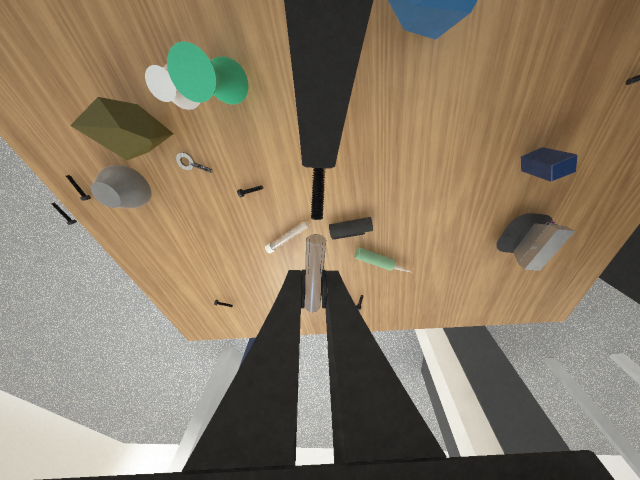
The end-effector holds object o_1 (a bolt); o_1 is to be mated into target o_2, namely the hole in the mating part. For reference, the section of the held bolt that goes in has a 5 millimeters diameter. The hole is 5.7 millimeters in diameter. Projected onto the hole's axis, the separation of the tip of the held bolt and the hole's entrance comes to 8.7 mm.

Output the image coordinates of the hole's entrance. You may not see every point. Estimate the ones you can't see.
[316, 239]
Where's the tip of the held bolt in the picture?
[316, 218]
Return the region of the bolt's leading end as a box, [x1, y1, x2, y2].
[310, 216, 322, 220]
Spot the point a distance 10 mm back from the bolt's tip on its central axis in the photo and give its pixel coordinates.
[318, 192]
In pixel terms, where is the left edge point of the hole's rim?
[309, 238]
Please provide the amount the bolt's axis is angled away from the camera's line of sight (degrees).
73.1
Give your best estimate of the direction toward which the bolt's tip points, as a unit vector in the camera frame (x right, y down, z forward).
[-0.05, 0.92, 0.39]
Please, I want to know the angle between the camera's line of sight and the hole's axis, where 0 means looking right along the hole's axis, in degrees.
55.9
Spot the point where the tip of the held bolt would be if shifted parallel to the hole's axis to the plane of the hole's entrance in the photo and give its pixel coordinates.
[315, 236]
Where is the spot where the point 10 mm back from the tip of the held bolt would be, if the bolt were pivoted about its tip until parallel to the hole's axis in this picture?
[318, 194]
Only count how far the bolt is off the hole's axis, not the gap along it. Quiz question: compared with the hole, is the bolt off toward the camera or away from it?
Away from it
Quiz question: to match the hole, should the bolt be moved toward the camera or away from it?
Toward it
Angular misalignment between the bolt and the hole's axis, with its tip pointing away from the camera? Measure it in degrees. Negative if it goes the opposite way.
-11.4
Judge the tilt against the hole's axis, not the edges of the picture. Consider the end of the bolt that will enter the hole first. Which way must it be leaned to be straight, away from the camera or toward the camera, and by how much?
Away from the camera, 11.4°
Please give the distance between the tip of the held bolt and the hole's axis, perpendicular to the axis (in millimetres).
1.7
